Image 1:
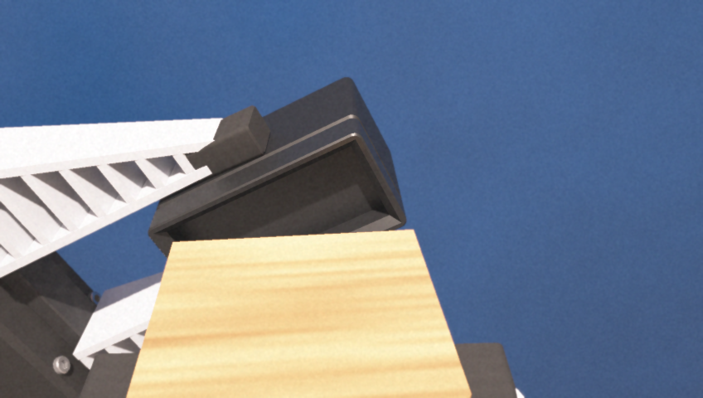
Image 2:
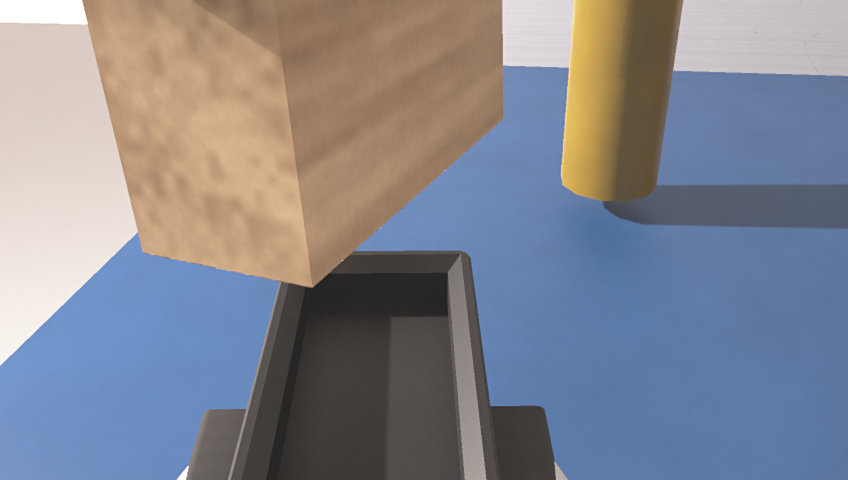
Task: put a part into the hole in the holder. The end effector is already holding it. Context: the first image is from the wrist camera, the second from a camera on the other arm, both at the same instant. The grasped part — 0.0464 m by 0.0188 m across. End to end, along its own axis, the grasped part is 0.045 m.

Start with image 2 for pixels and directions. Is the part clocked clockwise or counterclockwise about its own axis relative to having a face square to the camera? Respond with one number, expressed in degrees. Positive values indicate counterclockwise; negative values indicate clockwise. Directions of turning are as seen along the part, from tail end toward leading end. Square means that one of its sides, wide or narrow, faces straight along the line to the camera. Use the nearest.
-32
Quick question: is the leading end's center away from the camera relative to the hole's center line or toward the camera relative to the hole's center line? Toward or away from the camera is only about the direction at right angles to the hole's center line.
away
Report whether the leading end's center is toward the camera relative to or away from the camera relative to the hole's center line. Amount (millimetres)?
6 mm away
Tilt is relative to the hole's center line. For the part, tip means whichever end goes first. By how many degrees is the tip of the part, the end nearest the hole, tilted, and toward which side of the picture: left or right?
3° to the right
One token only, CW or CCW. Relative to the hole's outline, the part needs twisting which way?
CCW
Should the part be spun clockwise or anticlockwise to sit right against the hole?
anticlockwise
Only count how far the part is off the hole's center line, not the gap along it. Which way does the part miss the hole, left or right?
left
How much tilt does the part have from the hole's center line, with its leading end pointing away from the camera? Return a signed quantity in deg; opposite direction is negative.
-4
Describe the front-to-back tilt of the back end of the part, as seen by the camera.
Leaning away from the camera
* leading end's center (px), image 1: (296, 275)
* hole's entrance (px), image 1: (278, 228)
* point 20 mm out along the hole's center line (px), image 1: (274, 283)
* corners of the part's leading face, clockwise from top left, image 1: (173, 241), (412, 229), (409, 306), (185, 320)
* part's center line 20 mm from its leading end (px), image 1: (298, 341)
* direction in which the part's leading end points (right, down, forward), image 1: [-0.09, -0.45, 0.89]
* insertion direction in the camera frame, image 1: [-0.06, -0.52, 0.85]
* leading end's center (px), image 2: (354, 176)
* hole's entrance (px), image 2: (370, 368)
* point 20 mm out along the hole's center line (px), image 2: (364, 223)
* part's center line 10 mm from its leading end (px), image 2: (345, 89)
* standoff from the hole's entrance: 23 mm
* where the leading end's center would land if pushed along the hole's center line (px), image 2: (361, 337)
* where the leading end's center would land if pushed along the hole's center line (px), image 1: (298, 213)
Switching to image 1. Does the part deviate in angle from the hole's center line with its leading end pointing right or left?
left
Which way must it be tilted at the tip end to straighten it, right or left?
right
